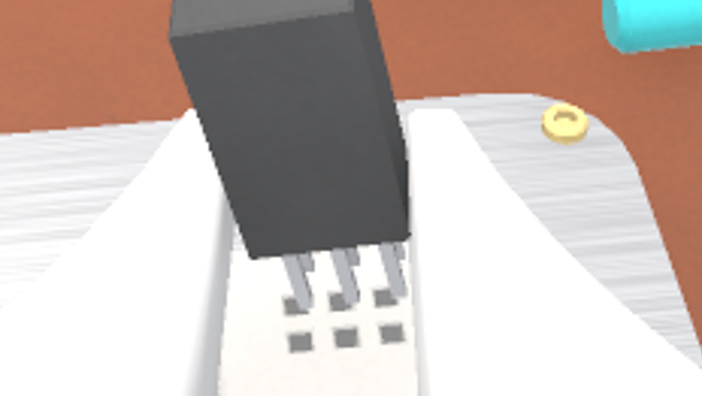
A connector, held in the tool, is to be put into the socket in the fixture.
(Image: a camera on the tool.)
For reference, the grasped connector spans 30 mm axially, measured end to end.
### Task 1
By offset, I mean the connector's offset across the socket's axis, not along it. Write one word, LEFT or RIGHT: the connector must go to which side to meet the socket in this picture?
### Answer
LEFT

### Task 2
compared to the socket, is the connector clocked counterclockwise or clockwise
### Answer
clockwise

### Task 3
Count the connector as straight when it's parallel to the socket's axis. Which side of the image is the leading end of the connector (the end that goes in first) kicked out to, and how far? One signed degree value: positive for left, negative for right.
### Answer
-11.3°
